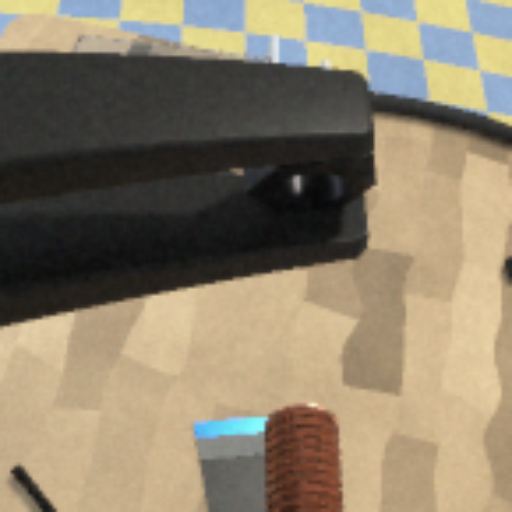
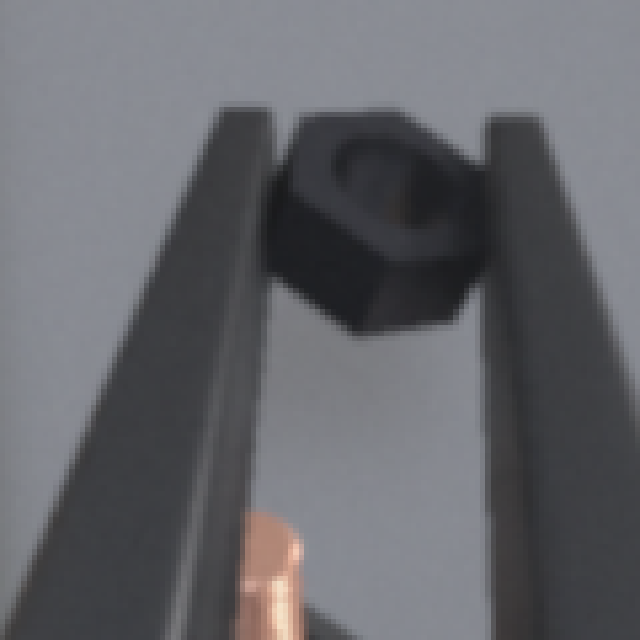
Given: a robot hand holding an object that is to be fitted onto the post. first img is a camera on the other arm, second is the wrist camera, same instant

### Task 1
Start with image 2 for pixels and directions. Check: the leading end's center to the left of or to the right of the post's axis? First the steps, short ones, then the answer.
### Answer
Leading end at [359, 259], post at [245, 547]
Gap along the axis ≈ 32.2 mm
Pushed straight on, it lands at [363, 529]
Its miss has a component of 119.2 px to the right
Scale that way ≈ 10.84 px/mm
Offset = 119.2 / 10.84 = 11.0 mm
Final answer: right

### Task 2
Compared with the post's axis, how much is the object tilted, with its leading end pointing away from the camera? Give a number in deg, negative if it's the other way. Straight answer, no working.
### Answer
5

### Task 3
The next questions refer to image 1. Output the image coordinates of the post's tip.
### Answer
[301, 422]

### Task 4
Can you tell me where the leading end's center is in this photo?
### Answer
[311, 189]

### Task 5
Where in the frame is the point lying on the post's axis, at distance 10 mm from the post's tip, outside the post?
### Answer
[299, 360]

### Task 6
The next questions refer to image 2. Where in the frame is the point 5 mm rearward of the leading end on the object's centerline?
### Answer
[380, 213]

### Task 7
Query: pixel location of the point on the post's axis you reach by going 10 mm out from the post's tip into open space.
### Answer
[238, 473]

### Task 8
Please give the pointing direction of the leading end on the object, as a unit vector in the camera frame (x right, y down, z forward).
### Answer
[-0.33, 0.75, 0.57]

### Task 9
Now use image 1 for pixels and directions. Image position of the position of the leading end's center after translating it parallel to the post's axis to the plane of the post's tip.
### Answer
[321, 375]

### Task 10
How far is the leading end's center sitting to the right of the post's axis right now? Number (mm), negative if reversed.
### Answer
2.7

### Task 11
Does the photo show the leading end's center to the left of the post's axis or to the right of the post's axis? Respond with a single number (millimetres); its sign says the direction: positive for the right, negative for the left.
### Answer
2.7
